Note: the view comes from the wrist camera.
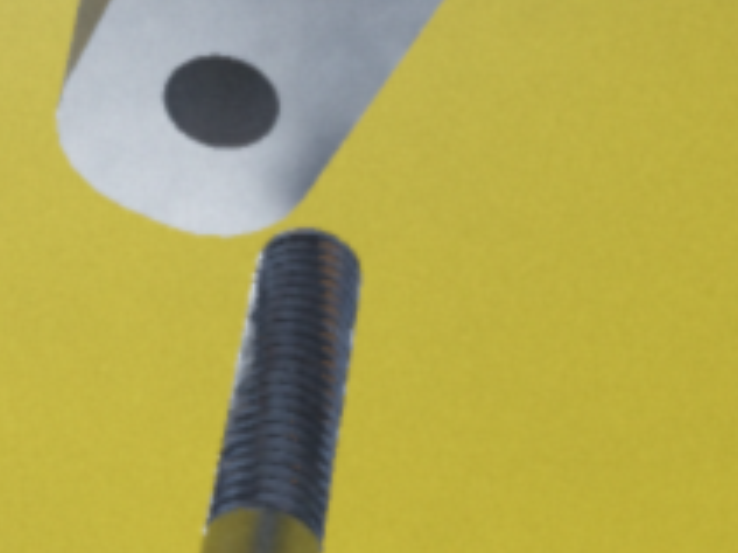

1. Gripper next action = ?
Swing the held bolt's rear end 4 deg right and 3 deg to the far side, pivoting on its tip. Move the held bolt 9.5 mm left and 12.1 mm to the near side. Then push it straight in.

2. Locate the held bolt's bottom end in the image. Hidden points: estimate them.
(310, 267)

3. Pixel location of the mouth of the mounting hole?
(221, 103)

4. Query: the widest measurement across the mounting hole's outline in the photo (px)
118

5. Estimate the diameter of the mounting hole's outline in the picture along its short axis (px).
92

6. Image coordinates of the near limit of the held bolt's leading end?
(315, 226)

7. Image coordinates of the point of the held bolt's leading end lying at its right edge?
(361, 275)

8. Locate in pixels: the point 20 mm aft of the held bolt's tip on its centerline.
(284, 416)

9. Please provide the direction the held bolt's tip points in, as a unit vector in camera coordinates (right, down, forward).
[0.05, -0.77, 0.63]

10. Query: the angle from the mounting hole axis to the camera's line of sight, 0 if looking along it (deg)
39

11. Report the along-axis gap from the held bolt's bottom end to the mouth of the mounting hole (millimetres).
6.7

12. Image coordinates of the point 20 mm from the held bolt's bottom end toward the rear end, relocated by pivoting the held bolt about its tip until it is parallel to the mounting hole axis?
(298, 427)

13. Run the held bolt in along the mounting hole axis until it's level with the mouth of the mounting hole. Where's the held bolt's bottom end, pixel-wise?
(314, 218)
